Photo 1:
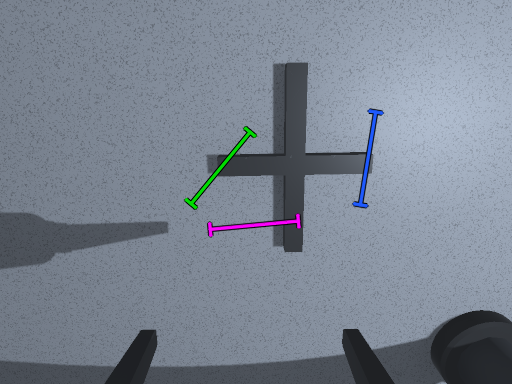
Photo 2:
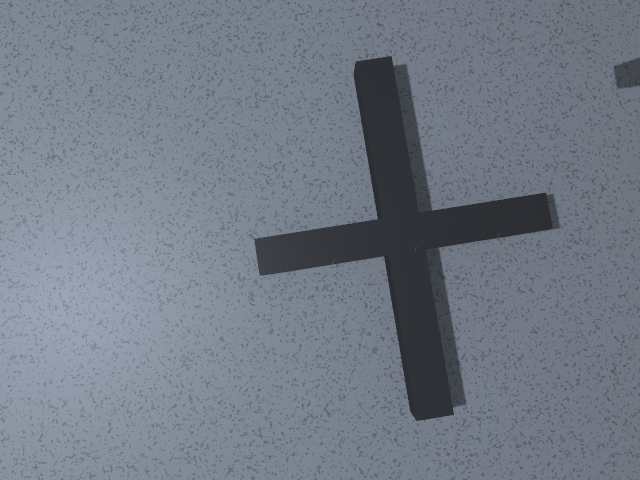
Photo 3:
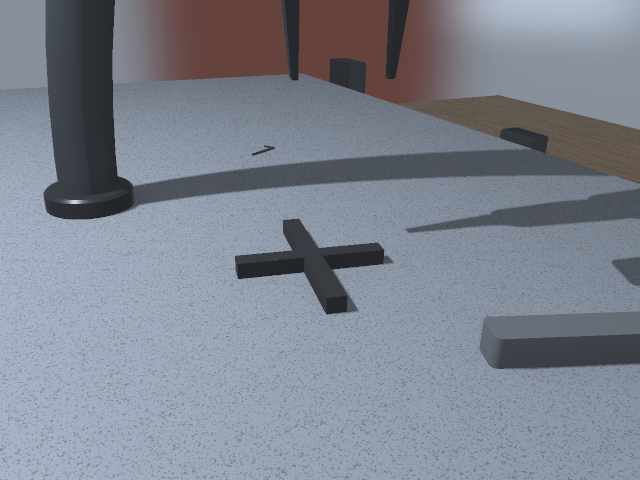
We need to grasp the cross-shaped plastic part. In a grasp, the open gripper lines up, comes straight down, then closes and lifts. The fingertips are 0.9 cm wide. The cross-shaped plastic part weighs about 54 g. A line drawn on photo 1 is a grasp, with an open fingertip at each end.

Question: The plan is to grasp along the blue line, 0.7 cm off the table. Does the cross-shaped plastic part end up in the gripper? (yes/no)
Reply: yes
